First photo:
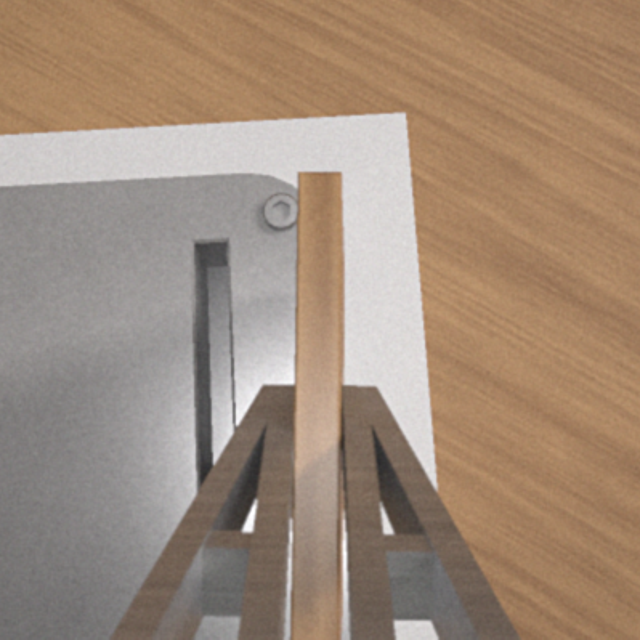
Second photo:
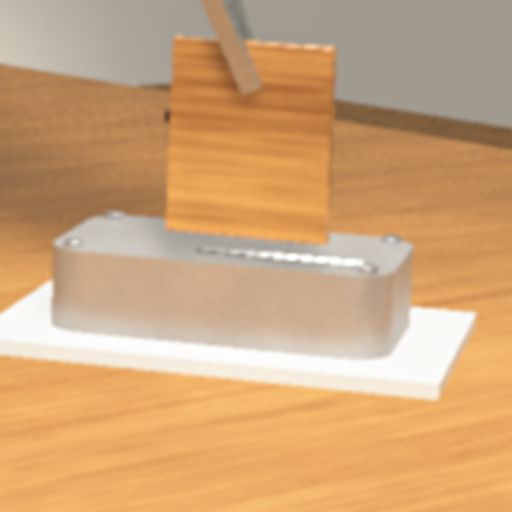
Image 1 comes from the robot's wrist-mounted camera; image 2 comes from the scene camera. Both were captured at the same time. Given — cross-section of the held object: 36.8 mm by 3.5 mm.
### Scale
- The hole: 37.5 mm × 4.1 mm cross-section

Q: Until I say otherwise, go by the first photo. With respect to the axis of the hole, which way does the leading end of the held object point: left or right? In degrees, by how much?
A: Right, 2°
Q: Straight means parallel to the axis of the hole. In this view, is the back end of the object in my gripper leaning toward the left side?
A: Yes
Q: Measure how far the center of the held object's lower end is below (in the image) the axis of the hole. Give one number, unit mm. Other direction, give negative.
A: +4.1
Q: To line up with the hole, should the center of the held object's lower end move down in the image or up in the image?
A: Up
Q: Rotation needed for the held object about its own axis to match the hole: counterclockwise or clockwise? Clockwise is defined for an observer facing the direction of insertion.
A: Counterclockwise
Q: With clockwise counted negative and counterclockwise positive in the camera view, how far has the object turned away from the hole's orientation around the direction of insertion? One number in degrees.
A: -4°
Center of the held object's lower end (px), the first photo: (328, 430)
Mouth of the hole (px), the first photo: (214, 396)
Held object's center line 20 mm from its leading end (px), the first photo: (324, 424)
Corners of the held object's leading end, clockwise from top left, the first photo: (315, 267), (344, 267), (343, 607), (311, 606)
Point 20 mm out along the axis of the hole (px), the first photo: (196, 383)
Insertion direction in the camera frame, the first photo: [0.02, 0.27, 0.96]
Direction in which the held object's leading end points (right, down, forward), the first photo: [0.05, 0.27, 0.96]
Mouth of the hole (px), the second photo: (277, 256)
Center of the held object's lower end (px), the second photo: (246, 236)
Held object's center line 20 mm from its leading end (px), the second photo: (250, 147)
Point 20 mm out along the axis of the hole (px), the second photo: (280, 169)
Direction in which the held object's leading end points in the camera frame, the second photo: [-0.04, 1.00, -0.03]
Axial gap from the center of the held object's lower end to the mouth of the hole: 6.4 mm
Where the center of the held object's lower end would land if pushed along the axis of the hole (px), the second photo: (245, 265)
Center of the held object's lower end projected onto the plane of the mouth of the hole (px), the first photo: (328, 431)
